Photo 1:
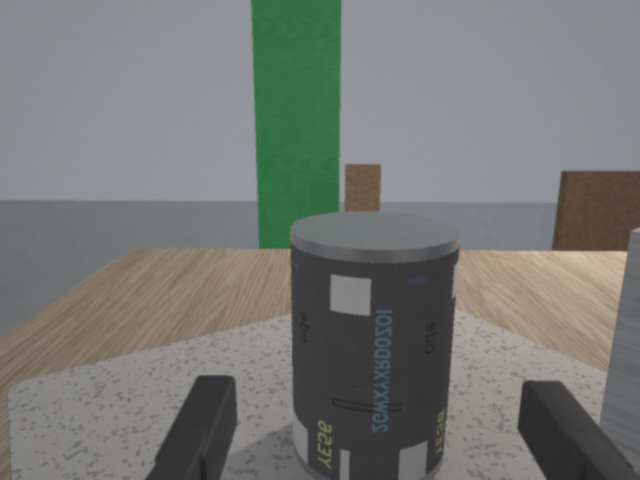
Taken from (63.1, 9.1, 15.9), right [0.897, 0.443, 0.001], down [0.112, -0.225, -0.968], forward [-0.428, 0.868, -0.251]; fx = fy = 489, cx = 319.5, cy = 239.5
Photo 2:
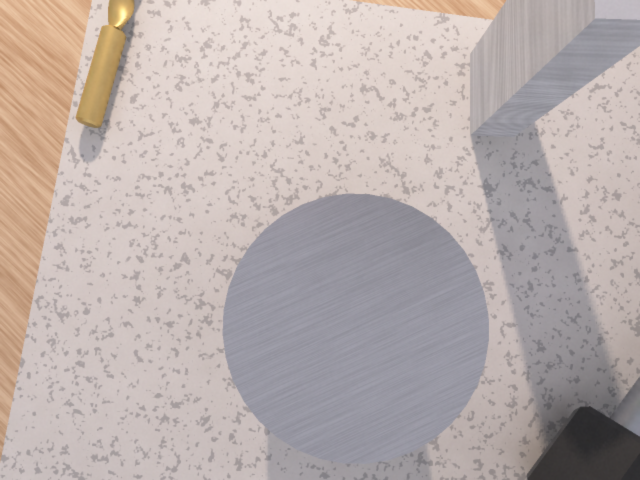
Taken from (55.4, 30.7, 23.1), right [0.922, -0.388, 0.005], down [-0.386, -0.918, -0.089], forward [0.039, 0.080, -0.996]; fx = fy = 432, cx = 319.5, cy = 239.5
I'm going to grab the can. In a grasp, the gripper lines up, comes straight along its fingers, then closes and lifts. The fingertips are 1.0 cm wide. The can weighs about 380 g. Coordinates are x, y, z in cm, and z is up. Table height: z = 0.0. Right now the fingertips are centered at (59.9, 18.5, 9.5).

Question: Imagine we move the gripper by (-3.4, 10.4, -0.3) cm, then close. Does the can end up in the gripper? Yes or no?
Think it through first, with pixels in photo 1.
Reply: Open fingertips: (311, 267) and (455, 268)
Their height above the table: 9.3 cm
Way in: a finger hits the can at (308, 268).
Answer: No
